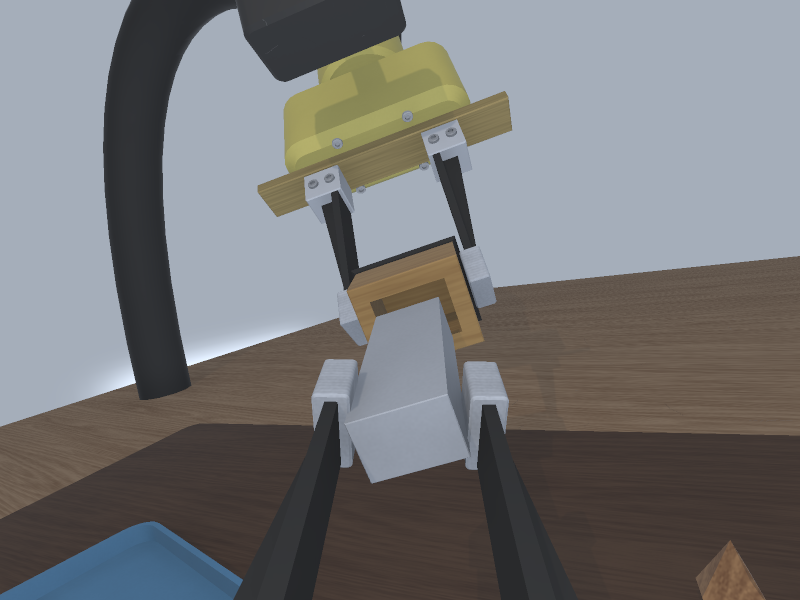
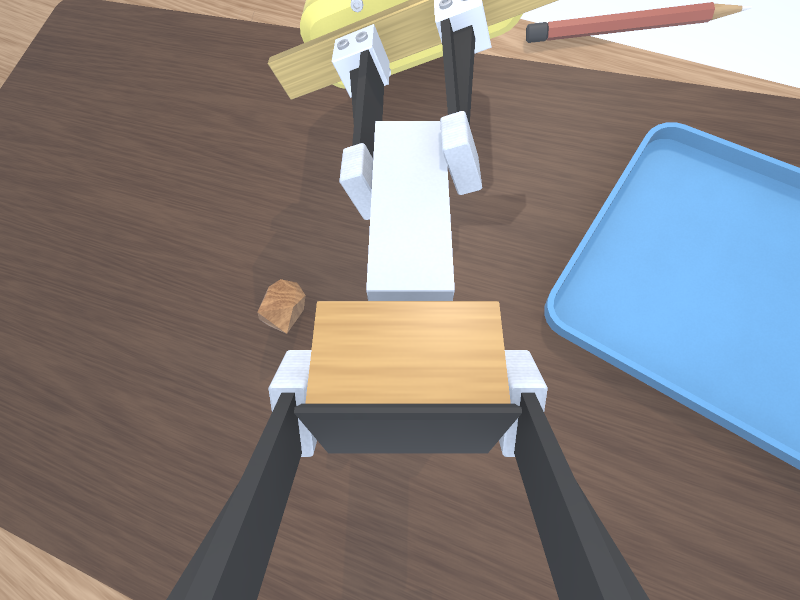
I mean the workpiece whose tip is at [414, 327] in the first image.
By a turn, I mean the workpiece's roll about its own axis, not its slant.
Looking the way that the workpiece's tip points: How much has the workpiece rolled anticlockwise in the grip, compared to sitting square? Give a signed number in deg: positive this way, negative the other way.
20

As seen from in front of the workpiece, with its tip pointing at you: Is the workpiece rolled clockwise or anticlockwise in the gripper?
clockwise

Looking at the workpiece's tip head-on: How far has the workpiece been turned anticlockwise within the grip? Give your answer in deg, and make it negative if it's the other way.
-20

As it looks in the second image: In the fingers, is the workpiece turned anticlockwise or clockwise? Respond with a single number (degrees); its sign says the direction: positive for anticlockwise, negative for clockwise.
-20
